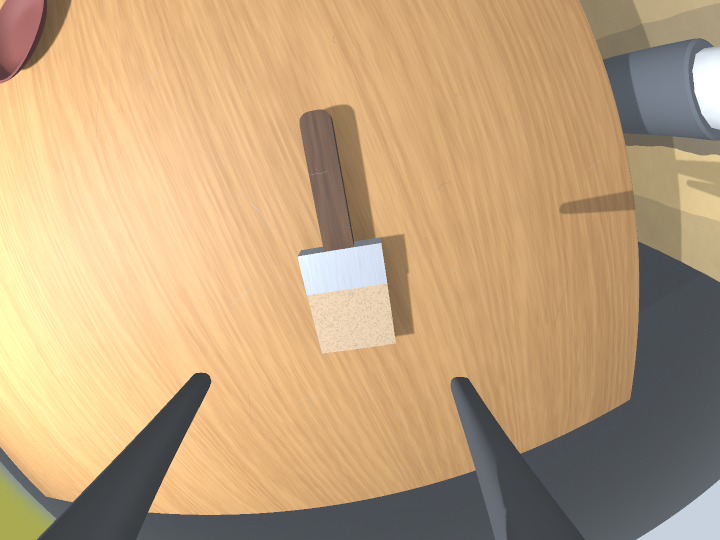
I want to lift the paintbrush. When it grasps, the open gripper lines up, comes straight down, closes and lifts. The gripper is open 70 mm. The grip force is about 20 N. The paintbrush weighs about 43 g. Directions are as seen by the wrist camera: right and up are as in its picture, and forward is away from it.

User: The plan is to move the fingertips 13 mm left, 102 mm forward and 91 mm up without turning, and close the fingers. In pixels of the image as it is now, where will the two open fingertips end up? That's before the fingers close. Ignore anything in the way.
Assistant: (264, 172) and (381, 169)

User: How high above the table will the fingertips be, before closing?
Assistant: 5 mm

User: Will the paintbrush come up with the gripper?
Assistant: Yes

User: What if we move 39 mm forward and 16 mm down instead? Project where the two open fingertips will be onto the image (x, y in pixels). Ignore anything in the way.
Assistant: (252, 388) and (424, 390)

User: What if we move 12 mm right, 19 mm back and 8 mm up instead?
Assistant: (219, 373) and (519, 371)

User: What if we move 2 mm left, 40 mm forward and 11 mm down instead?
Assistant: (248, 375) and (420, 377)
